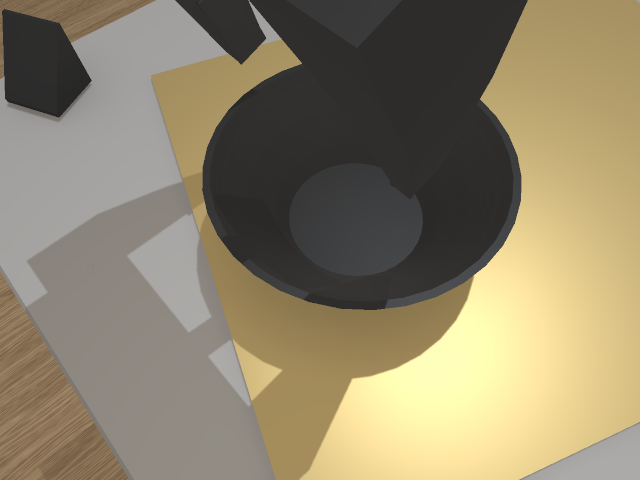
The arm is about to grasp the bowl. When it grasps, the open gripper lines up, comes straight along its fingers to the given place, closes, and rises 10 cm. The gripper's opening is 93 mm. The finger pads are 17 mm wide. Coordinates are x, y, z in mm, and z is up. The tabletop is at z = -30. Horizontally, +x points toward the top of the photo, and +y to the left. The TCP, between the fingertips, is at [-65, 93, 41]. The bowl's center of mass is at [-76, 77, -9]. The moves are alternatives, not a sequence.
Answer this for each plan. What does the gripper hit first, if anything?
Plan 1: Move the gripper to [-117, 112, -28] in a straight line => The bowl
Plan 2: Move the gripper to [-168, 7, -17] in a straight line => The bowl
